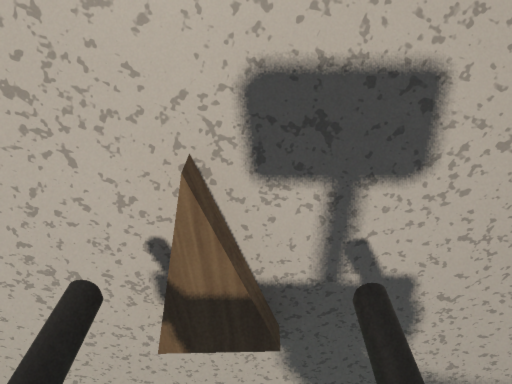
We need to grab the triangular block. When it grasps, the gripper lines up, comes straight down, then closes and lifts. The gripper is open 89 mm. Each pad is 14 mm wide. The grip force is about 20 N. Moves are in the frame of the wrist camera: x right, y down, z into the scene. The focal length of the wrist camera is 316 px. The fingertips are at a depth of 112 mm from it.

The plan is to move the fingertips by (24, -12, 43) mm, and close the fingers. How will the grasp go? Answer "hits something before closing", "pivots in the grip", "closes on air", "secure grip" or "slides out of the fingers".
hits something before closing

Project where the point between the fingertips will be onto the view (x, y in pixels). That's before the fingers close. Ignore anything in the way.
(285, 241)

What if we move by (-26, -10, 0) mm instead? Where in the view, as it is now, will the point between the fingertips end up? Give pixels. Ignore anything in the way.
(154, 265)

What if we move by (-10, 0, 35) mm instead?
(211, 269)

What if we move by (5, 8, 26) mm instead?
(243, 293)

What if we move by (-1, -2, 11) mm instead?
(228, 278)

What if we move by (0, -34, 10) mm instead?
(230, 197)

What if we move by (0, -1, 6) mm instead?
(229, 285)

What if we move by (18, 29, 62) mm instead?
(270, 309)
